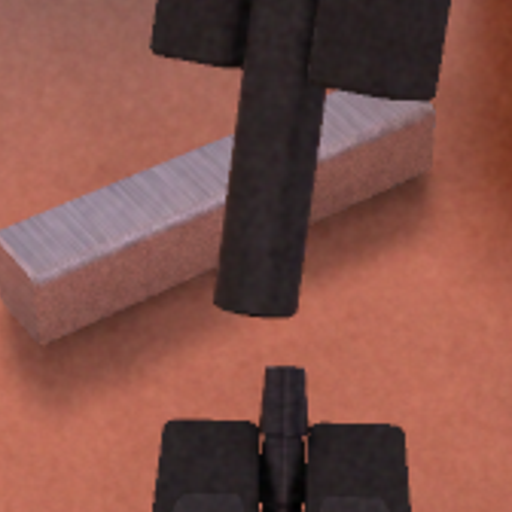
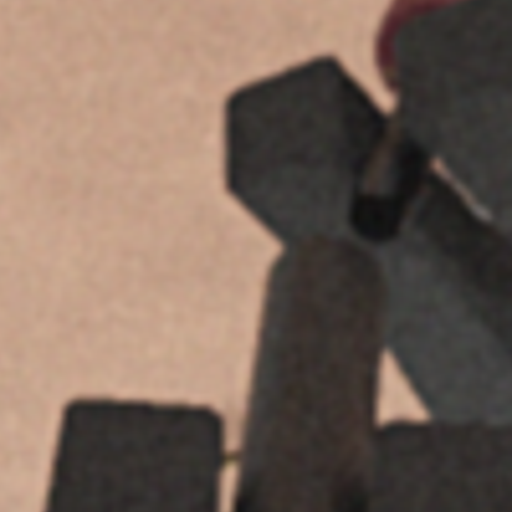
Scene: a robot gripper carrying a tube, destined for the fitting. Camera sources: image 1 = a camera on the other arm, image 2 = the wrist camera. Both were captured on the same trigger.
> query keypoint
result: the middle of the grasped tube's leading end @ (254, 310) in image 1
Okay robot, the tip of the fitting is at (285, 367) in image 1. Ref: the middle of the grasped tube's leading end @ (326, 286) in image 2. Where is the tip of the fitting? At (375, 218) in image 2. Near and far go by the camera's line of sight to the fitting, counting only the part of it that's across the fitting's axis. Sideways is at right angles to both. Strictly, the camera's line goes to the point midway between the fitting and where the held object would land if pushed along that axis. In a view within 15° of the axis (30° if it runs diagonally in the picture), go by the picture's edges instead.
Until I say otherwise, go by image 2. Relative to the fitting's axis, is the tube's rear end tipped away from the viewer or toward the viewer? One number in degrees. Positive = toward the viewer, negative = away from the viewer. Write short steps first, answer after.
Leading end at (326, 286)
10 mm back along its center line: (314, 388)
If it were straight, that would be at (286, 377)
The difference has a component of 0.0 px away from the viewer
At about 16.1 px/mm, that's 0.0 / 16.1 = 0.0 mm
Its rear end leans asin(0.0 / 10) = 0° that way
Answer: 0
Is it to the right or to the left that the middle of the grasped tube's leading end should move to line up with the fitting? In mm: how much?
1.0 mm right
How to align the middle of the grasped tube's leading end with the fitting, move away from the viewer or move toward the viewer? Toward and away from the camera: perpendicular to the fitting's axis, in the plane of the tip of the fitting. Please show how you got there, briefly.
Image 2: leading end at (326, 286), fitting at (375, 218)
Image 1: leading end at (254, 310), fitting at (285, 367)
Let g be the gap along the axis, d the offset away from image 2's camera, and s the offset to the right in image 2
s ≈ -1.0 mm
In image 2 it looks 4.5 mm out along the axis: 0.5 g + 0.87 d + 0.01 s = 4.5
In image 1 it looks 4.5 mm out along the axis: 1.0 g - 0.05 d - 0.06 s = 4.5
Solving: g = 4.6 mm, d = 2.6 mm
Answer: toward
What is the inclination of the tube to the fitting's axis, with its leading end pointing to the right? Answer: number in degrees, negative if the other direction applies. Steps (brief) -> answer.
Leading end at (326, 286)
10 mm back along its center line: (314, 388)
If it were straight, that would be at (286, 377)
The difference has a component of 30.7 px to the right
At about 19.07 px/mm, that's 30.7 / 19.07 = 1.6 mm
Its rear end leans asin(1.6 / 10) = 9° that way, so its leading end points to the left
Answer: -9
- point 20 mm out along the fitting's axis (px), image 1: (290, 121)
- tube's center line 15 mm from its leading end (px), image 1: (278, 126)
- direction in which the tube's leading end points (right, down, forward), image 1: [-0.13, 0.99, 0.06]
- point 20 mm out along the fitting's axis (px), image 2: (297, 399)
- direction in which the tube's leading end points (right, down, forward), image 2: [0.08, -0.40, 0.91]
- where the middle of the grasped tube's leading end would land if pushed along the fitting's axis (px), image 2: (343, 247)
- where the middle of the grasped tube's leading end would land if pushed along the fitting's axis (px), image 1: (253, 367)
